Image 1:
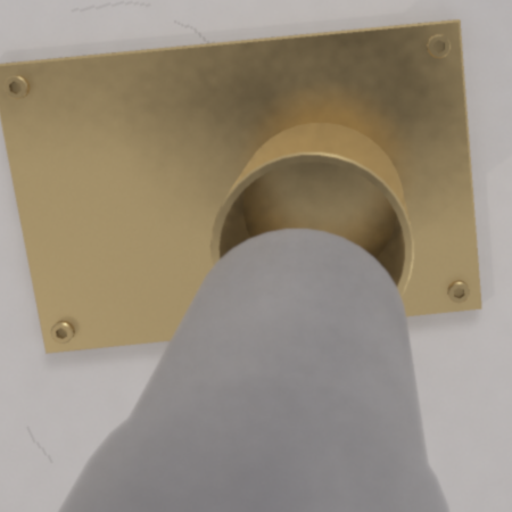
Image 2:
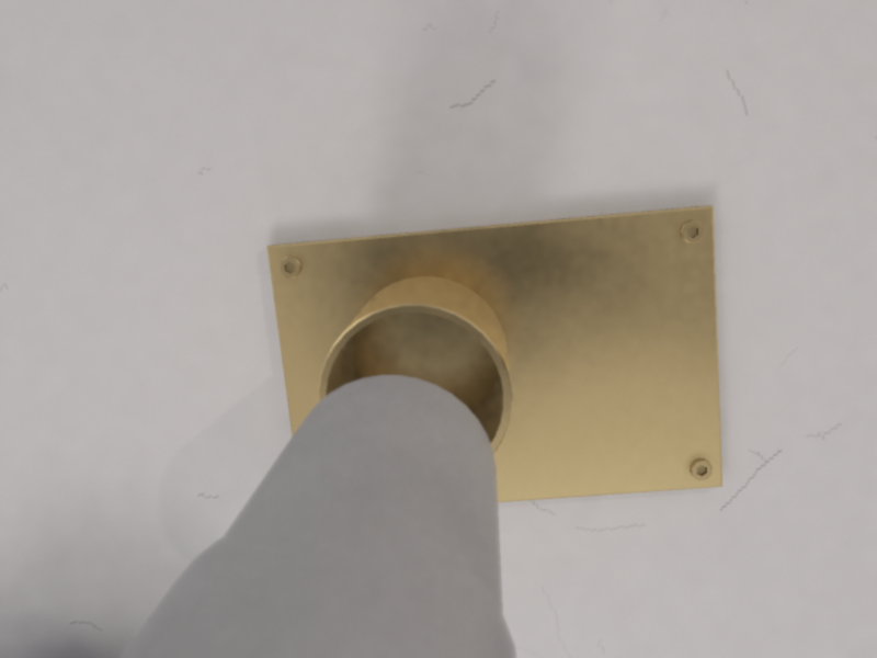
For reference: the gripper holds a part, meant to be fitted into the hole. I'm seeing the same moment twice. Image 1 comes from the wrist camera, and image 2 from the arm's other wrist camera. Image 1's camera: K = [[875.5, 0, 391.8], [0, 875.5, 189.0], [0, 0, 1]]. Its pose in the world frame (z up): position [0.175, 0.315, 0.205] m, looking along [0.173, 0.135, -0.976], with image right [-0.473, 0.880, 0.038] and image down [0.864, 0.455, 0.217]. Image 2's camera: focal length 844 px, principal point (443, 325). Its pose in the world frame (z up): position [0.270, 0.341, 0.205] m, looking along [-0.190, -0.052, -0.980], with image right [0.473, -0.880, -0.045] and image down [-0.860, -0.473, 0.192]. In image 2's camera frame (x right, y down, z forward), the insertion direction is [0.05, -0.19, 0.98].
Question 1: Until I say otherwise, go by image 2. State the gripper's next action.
It's lined up and straight, so push it straight in.
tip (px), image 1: (299, 333)
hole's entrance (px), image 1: (312, 252)
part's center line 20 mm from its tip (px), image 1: (288, 394)
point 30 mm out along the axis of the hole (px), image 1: (302, 307)
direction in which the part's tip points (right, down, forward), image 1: [-0.04, -0.22, 0.98]
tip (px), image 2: (392, 476)
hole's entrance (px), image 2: (414, 400)
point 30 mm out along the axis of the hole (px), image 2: (400, 450)
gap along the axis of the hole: 41.2 mm
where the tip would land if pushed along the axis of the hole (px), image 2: (413, 400)
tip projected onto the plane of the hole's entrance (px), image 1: (313, 252)

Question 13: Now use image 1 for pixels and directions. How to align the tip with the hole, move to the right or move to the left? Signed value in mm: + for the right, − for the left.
-0.1
